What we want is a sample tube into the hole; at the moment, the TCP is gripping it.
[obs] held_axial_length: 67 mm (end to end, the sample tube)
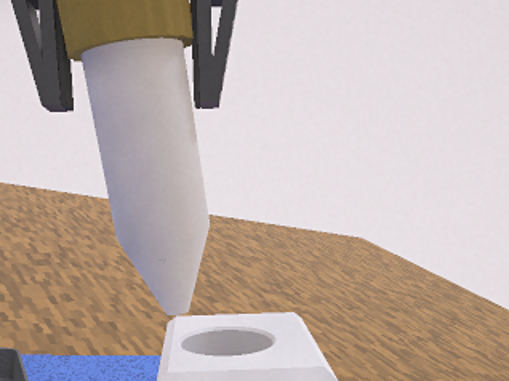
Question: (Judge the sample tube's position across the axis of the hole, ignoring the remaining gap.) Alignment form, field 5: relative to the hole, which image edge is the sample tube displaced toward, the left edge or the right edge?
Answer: Left edge
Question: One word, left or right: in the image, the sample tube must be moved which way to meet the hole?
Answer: right
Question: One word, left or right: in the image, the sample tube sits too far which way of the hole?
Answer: left
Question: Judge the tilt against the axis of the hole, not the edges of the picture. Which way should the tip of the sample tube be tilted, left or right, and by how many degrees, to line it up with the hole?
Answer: Left, 6.7 degrees
